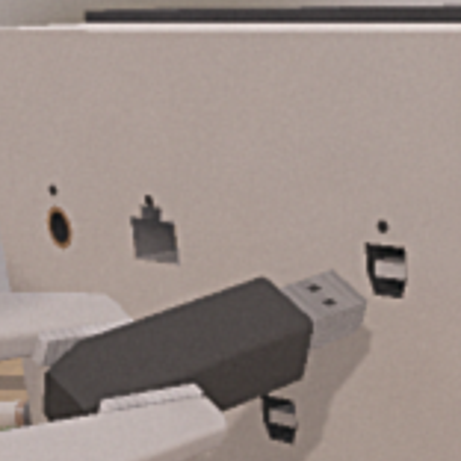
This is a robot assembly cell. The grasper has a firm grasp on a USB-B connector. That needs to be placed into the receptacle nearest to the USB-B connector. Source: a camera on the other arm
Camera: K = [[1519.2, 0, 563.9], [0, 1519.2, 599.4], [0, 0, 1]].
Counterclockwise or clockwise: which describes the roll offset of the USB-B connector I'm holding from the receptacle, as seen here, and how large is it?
Clockwise, 30°.
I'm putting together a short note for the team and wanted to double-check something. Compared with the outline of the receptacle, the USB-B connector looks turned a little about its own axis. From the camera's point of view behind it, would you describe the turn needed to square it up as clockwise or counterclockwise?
Counterclockwise
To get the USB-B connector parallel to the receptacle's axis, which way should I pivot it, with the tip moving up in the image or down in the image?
Down
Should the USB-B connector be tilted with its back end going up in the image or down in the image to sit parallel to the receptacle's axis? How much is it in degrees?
Up, 6 degrees
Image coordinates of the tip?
[347, 303]
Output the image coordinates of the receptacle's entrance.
[386, 271]
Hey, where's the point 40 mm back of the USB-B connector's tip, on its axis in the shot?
[120, 390]
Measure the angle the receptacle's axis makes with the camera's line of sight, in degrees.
46 degrees
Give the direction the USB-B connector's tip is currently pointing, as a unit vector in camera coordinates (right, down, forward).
[0.67, -0.41, 0.62]
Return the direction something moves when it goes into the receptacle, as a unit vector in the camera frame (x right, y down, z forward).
[0.62, -0.31, 0.72]
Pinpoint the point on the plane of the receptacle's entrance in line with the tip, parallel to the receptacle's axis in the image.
[387, 293]
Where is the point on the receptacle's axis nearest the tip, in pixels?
[345, 280]
